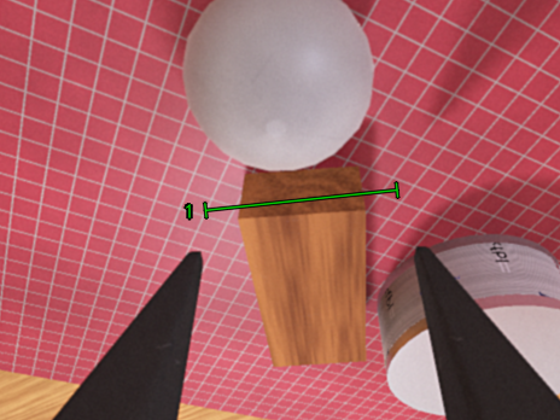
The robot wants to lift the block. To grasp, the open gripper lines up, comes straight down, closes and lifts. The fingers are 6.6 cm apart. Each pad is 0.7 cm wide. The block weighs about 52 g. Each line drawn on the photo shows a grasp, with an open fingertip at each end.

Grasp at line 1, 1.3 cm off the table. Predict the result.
It's held firmly, and lifts cleanly.
